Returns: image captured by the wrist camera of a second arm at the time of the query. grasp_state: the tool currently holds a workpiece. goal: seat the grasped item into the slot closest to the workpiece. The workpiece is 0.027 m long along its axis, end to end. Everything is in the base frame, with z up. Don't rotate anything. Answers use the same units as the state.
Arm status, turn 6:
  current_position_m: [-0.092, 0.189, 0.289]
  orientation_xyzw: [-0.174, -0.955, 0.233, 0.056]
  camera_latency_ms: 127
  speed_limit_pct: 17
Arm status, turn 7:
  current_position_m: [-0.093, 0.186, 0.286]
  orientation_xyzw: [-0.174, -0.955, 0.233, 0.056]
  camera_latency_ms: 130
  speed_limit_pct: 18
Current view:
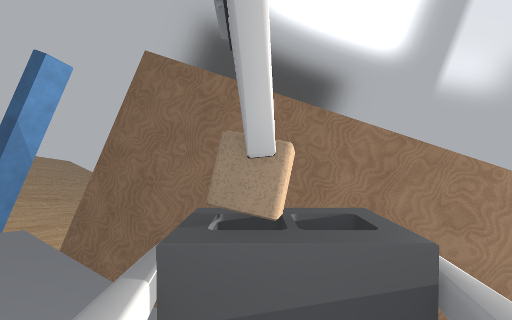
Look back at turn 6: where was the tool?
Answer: [-0.092, 0.189, 0.289]
